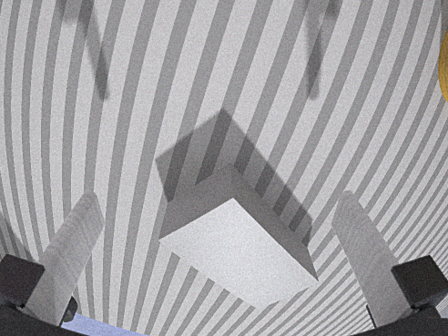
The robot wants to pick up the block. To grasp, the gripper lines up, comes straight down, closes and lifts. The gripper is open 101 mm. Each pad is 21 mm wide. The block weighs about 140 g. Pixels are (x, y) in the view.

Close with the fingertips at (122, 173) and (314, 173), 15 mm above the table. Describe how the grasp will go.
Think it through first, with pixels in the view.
Way in: clear.
The fingers overlap it by 17 mm from their tips.
They only catch its edge, so the first finger pushes it aside.
Answer: A finger catches its edge, and pushes it aside.
